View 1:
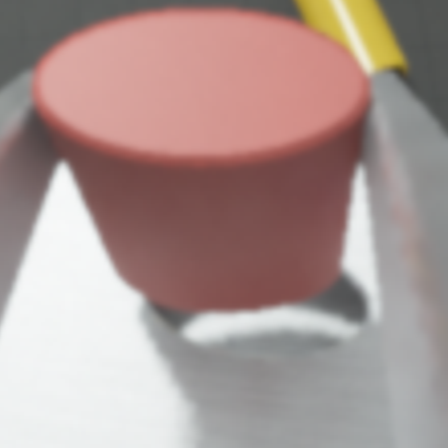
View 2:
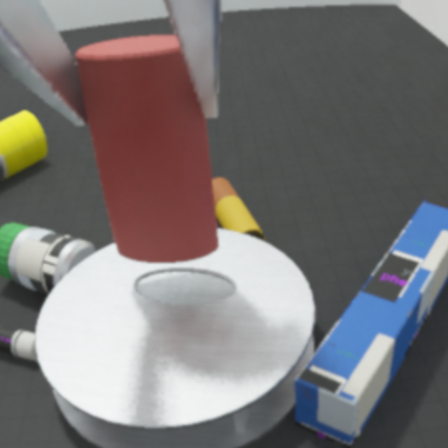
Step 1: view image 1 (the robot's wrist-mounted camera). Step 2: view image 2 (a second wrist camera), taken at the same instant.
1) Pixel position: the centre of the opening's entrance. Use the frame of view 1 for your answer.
(255, 297)
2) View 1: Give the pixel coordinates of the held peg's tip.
(226, 259)
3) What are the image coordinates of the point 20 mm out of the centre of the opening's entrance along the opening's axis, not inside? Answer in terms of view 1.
(253, 269)
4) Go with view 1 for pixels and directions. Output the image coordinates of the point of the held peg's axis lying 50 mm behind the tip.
(211, 160)
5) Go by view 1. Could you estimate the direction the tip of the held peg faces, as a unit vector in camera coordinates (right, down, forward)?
[0.00, 0.48, 0.88]
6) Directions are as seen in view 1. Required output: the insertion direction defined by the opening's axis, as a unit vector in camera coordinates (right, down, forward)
[0.00, 0.48, 0.88]
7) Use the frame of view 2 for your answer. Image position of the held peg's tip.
(167, 249)
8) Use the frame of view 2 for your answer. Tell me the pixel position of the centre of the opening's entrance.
(184, 285)
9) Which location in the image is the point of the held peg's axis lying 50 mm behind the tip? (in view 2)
(146, 124)
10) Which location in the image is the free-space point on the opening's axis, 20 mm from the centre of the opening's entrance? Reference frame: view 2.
(176, 242)
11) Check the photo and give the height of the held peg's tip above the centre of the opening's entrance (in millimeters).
15 mm
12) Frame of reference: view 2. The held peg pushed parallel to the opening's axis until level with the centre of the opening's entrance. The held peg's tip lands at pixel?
(173, 280)
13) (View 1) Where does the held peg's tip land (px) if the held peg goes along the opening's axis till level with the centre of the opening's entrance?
(229, 281)
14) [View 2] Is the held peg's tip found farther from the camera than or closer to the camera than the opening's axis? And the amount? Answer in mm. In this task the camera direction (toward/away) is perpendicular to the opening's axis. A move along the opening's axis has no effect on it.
farther, 4 mm
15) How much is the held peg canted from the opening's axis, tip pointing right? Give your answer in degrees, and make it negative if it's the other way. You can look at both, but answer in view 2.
0.0
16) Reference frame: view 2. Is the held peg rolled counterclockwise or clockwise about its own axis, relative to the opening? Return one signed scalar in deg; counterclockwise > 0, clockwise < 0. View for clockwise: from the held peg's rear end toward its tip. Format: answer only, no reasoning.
7.3
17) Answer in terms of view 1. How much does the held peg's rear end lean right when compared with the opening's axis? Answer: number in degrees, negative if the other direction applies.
0.0
